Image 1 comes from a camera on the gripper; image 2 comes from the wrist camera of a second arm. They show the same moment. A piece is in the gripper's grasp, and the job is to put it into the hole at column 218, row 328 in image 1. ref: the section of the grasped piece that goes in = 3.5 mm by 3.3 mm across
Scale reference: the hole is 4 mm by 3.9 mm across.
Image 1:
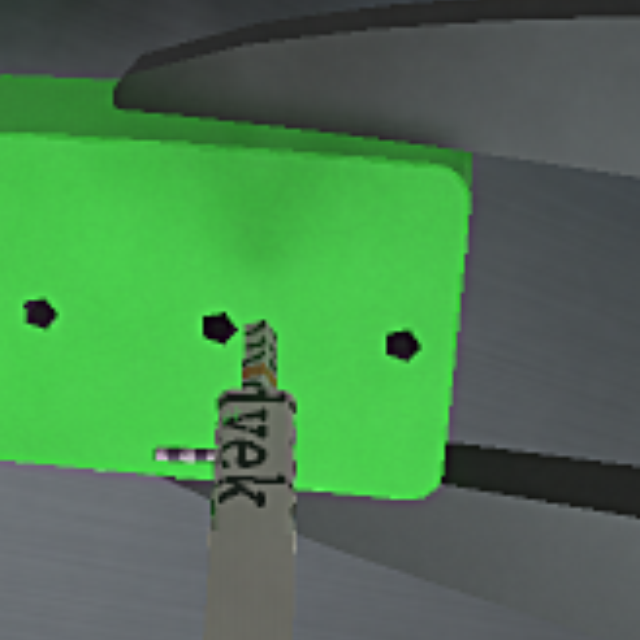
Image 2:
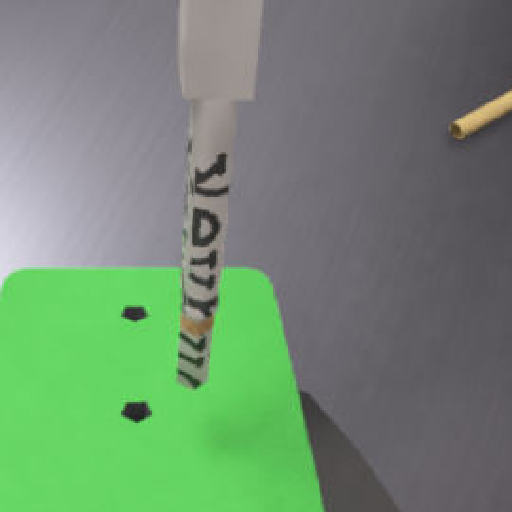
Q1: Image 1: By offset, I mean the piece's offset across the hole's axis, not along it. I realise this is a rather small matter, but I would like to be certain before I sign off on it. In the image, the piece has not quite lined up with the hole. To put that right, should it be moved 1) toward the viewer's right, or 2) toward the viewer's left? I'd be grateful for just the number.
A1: 2
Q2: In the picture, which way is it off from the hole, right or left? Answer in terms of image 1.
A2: right
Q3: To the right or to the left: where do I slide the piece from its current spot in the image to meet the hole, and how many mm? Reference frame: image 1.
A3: To the left, 4.1 mm
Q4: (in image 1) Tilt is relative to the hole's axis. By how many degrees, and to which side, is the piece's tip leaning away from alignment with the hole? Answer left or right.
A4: 6.6 degrees, left
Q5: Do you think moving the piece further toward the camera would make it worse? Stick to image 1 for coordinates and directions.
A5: Yes
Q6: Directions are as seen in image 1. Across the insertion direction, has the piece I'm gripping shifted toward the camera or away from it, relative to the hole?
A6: It has shifted toward the camera.
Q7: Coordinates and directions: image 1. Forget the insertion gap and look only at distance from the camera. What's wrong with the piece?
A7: Too close to the camera.
